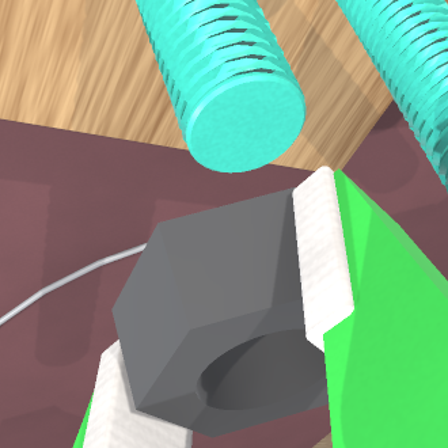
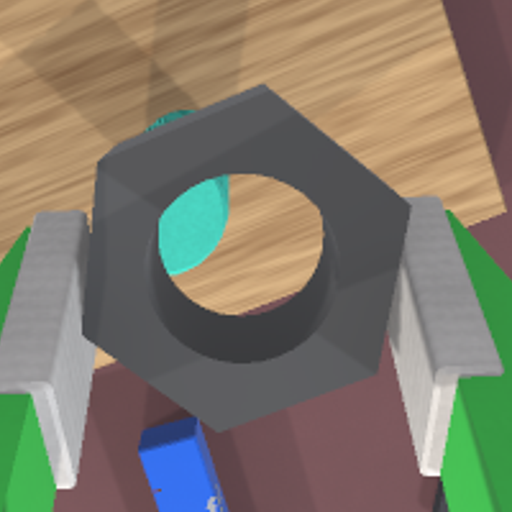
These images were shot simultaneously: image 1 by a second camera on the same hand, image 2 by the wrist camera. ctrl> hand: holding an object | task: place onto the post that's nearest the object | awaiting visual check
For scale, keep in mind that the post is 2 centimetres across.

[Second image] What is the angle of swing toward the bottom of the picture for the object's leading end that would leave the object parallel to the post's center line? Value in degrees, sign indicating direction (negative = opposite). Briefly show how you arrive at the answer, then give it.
Leading end at (240, 236)
10 mm back along its center line: (241, 256)
If it were straight, that would be at (241, 256)
The difference has a component of 0.0 px toward the top of the picture
At about 8.72 px/mm, that's 0.0 / 8.72 = 0.0 mm
Its back end leans asin(0.0 / 10) = 0° that way
Final answer: 0

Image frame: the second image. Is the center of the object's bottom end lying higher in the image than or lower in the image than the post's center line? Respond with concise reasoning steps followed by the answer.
Leading end at (240, 236), post at (160, 212)
Gap along the axis ≈ 20.2 mm
Pushed straight on, it lands at (239, 207)
Its miss has a component of 5.1 px toward the top of the picture
Scale that way ≈ 6.79 px/mm
Offset = 5.1 / 6.79 = 0.8 mm
Final answer: higher
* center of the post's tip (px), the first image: (247, 129)
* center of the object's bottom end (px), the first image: (233, 274)
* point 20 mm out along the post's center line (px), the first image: (288, 226)
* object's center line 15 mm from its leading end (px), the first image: (263, 360)
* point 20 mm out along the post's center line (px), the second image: (147, 242)
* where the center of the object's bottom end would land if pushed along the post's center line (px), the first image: (199, 177)

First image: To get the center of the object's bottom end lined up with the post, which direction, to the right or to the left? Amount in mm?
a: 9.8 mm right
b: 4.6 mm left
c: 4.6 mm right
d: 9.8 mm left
a

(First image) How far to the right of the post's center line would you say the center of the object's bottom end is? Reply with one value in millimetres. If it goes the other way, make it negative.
-9.8
